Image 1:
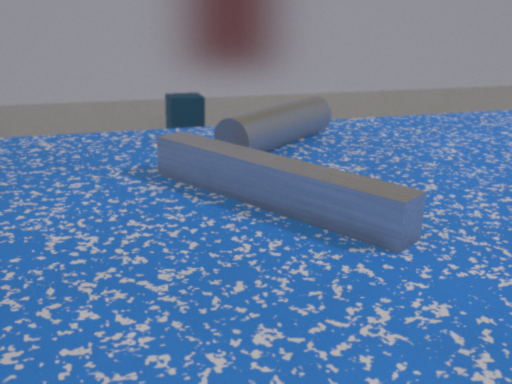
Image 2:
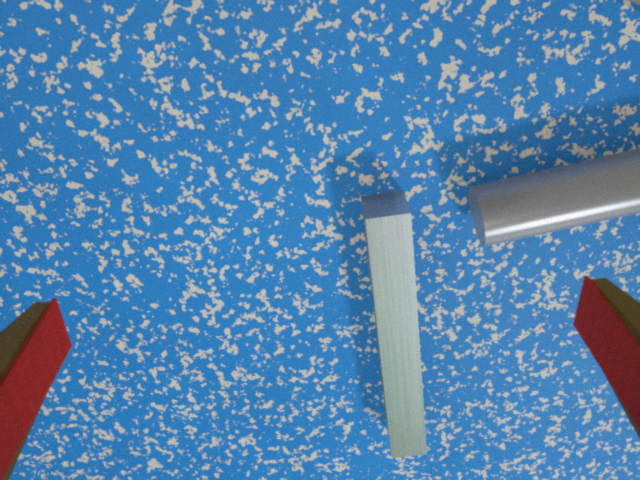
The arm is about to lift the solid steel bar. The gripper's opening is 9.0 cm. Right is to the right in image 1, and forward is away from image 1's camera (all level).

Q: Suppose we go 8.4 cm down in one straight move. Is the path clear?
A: Yes
